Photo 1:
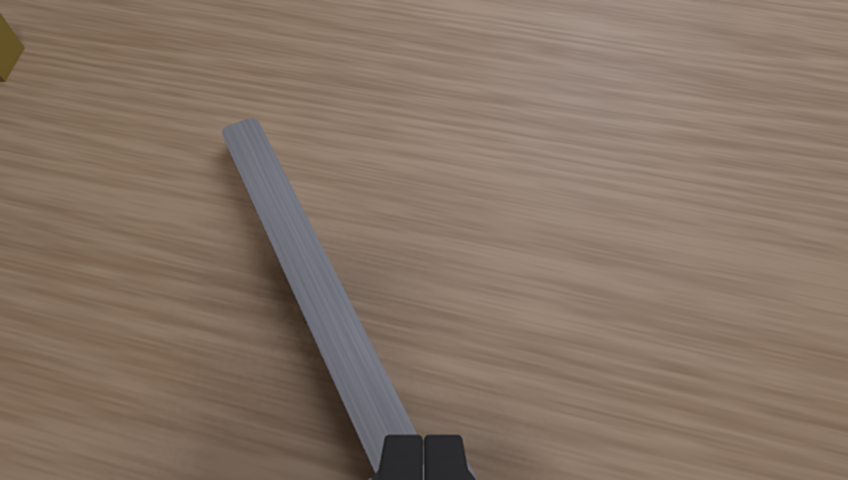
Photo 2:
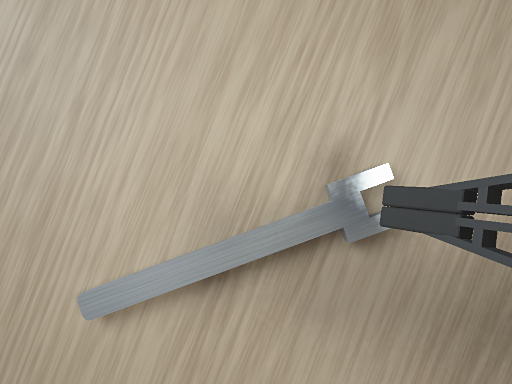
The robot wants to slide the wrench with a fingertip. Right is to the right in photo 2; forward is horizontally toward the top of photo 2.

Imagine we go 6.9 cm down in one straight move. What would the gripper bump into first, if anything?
The wrench
